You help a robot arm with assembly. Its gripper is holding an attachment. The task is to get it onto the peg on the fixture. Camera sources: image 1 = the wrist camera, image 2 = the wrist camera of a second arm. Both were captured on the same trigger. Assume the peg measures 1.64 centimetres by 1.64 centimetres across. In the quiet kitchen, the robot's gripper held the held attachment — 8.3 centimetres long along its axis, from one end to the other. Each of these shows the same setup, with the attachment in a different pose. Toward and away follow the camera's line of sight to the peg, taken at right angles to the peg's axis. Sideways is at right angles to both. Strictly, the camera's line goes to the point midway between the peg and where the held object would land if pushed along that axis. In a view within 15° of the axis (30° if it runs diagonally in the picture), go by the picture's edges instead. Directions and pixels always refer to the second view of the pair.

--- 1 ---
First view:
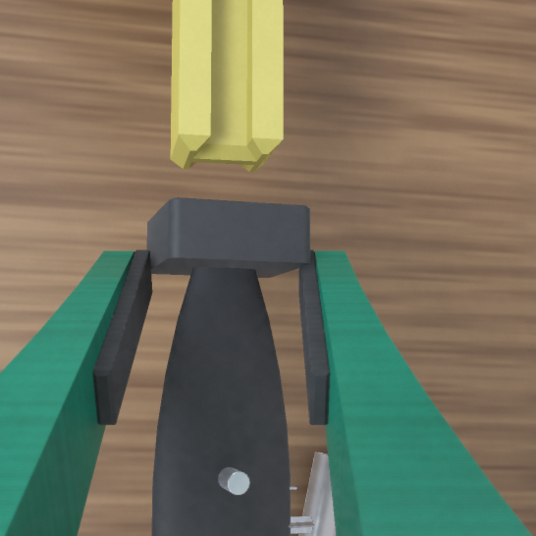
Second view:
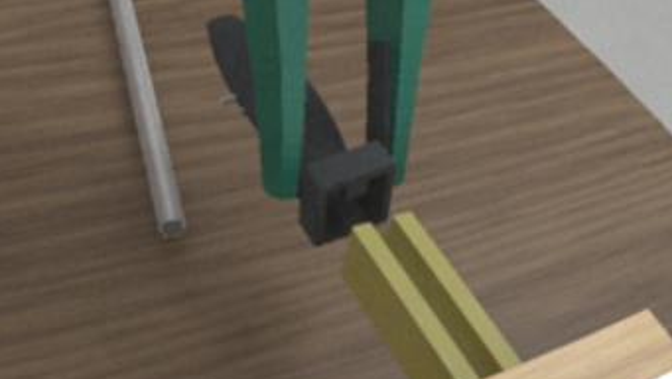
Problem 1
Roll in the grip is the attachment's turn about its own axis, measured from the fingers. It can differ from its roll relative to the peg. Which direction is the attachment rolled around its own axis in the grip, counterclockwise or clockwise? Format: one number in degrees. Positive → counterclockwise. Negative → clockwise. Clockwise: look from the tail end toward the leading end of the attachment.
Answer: -17

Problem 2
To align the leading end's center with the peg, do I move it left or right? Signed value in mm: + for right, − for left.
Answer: -1

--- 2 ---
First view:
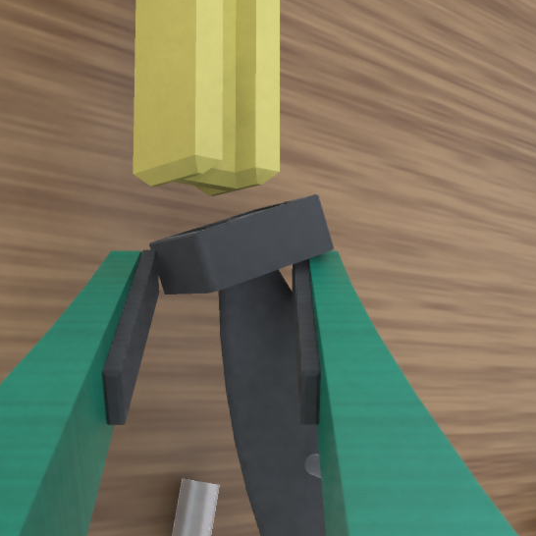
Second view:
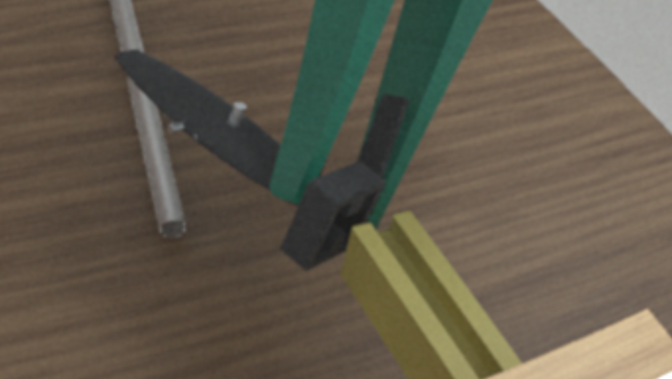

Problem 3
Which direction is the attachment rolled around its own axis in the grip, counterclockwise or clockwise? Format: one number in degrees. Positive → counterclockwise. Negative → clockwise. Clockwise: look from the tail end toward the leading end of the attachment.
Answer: -27

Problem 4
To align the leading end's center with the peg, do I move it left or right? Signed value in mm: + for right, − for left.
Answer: +3

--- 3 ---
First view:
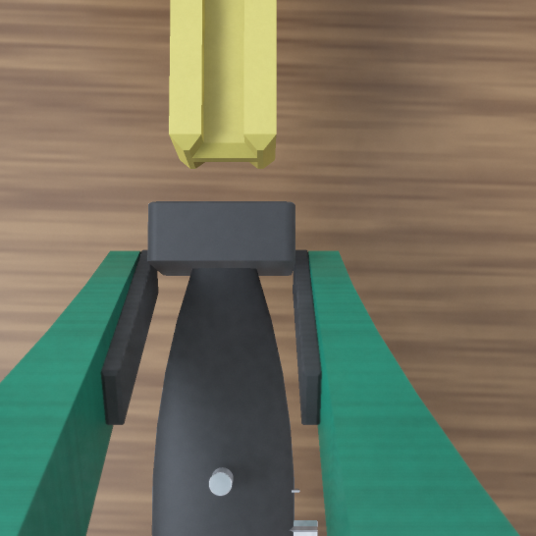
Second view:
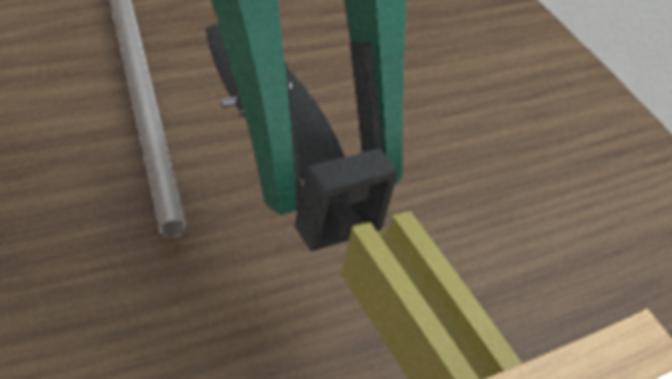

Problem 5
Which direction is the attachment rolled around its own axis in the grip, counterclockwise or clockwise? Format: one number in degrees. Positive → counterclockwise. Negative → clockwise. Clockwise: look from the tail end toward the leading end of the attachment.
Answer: 0

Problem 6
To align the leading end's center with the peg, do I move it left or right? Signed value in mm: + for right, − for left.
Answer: 0

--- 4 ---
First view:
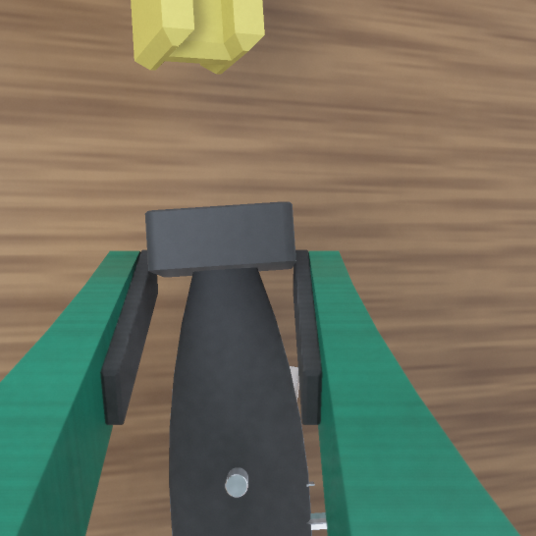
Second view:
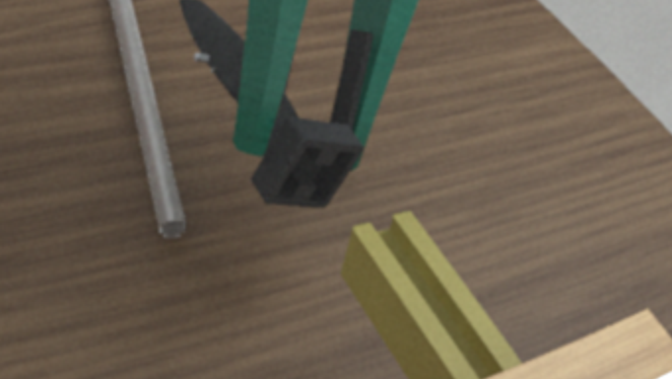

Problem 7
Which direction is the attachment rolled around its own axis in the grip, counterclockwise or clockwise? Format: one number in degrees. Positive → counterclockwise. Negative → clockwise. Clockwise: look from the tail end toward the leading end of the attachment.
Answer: 0

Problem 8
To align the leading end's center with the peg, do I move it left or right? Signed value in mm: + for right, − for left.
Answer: +3

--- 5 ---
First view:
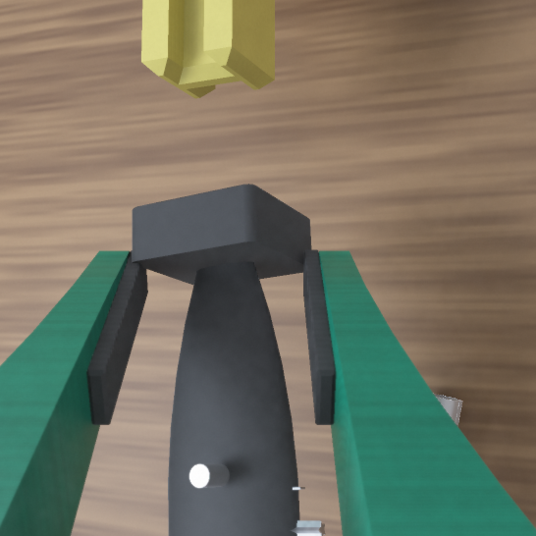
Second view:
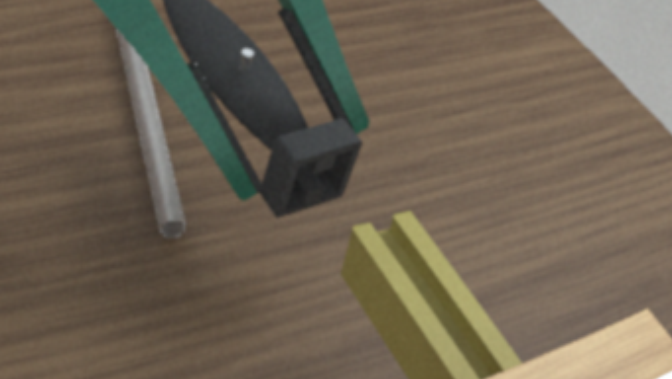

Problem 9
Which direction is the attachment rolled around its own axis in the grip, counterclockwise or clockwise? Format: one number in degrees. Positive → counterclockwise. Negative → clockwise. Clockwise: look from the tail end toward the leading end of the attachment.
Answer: +27

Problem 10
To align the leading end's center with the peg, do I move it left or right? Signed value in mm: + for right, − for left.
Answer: +2

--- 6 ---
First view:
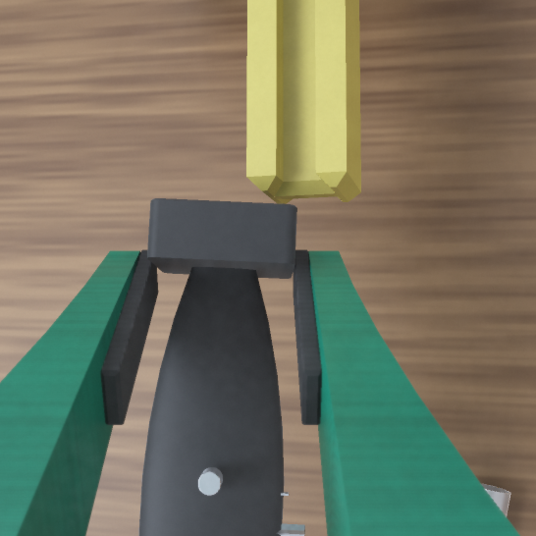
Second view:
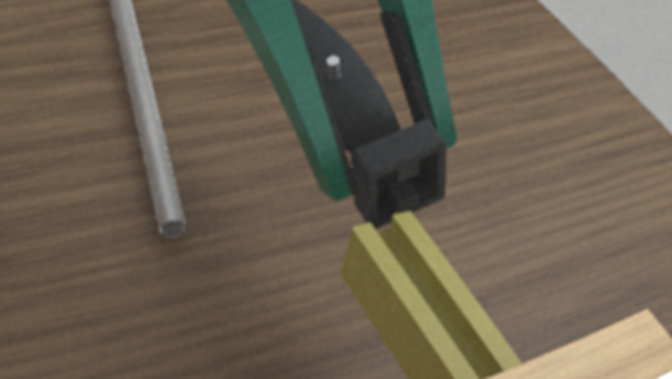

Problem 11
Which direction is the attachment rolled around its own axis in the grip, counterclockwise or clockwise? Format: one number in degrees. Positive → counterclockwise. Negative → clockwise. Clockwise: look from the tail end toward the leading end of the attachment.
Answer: 0

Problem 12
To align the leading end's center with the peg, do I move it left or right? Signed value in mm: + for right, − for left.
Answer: -14
